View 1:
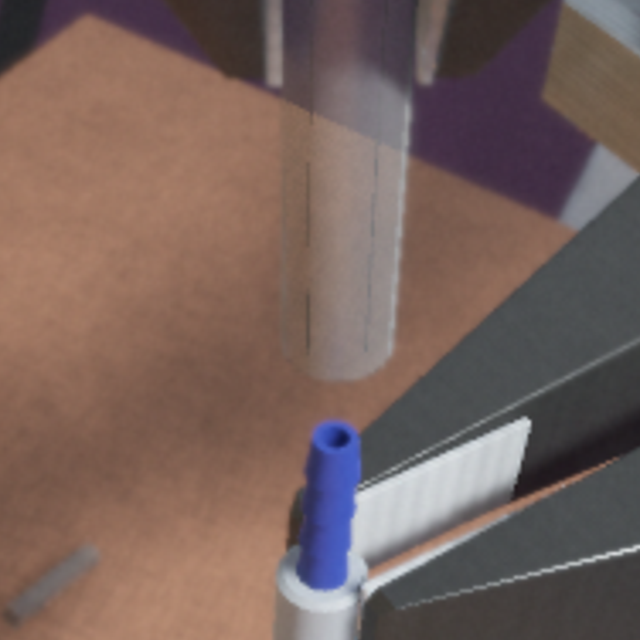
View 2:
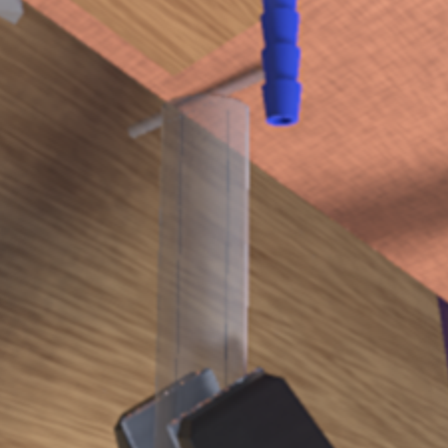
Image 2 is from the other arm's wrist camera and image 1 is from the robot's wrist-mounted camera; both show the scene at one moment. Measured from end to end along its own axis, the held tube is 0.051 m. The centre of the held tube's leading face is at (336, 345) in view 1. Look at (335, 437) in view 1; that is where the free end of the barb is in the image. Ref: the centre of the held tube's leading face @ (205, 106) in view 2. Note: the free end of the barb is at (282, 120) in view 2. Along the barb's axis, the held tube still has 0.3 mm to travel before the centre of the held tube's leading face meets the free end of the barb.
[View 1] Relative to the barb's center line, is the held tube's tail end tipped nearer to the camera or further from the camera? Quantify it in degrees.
Nearer, 0.2°
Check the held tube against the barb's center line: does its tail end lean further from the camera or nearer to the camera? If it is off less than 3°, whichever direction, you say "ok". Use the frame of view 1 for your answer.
ok
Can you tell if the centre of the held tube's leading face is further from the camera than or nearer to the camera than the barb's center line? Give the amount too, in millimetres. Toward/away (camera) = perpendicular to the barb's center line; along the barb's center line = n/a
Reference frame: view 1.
Further, 10.0 mm
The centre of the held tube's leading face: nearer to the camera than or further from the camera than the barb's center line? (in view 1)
Further
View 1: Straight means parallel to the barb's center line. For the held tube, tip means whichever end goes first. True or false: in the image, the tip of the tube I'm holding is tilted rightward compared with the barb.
True
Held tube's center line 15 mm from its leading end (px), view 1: (342, 194)
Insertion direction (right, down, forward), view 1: [-0.03, 0.64, 0.76]
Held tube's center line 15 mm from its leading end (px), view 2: (203, 251)
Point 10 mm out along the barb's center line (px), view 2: (284, 210)
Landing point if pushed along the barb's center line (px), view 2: (205, 103)
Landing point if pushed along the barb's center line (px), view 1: (336, 348)
